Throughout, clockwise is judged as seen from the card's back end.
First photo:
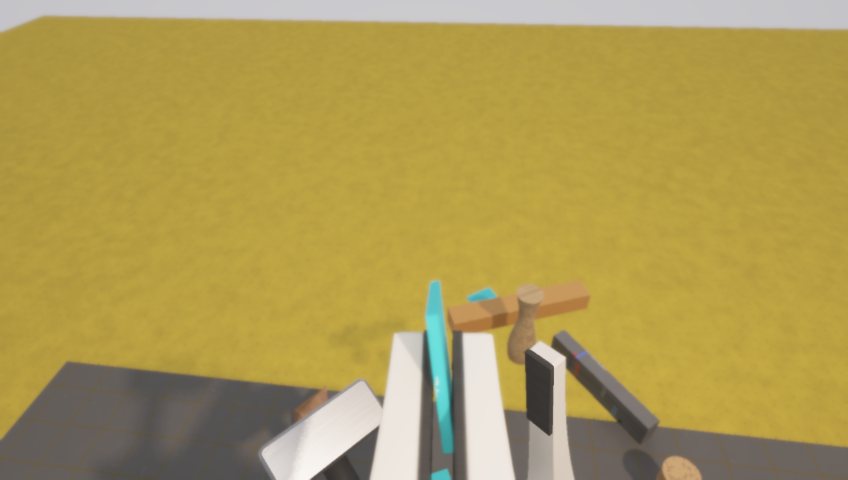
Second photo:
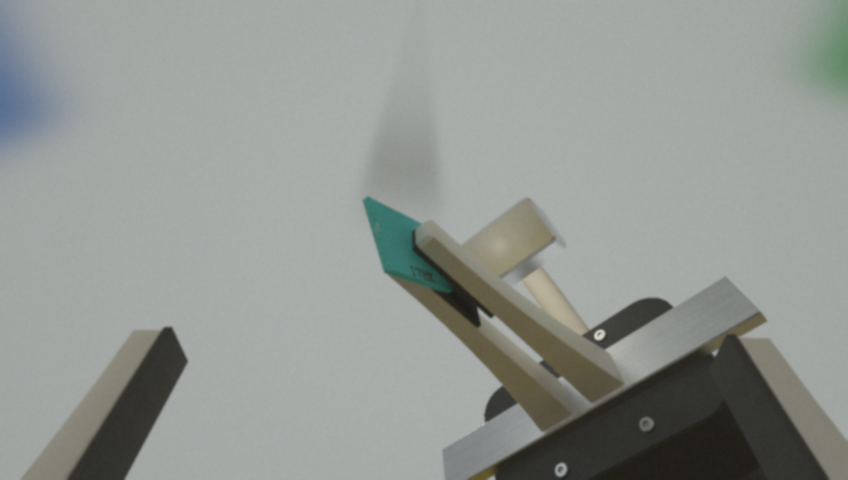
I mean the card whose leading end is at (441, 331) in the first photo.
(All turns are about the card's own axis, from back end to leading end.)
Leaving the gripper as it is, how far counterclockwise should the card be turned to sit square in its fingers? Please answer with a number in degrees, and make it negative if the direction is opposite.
-7.1
